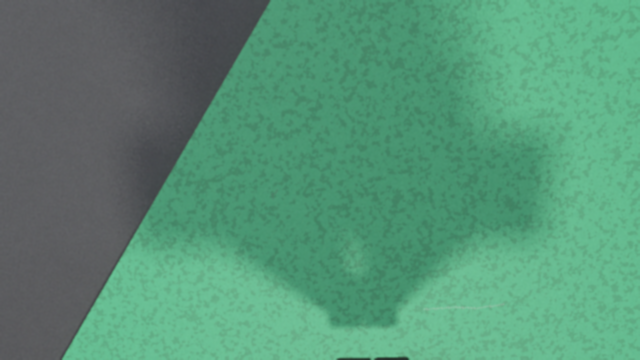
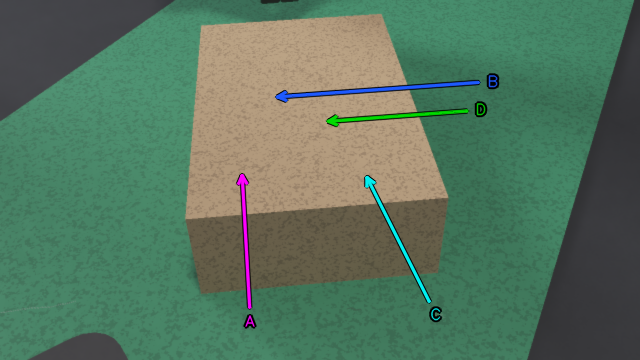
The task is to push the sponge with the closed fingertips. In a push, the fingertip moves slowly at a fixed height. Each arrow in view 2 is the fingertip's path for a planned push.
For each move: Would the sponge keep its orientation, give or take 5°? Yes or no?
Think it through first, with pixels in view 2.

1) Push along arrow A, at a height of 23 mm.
Center of mass: (304, 133)
Path: (249, 307) to (242, 175)
Looking along the push, its line passes 21 mm left of the center of mass.
Pushing on the left turns it clockwise.
Answer: No
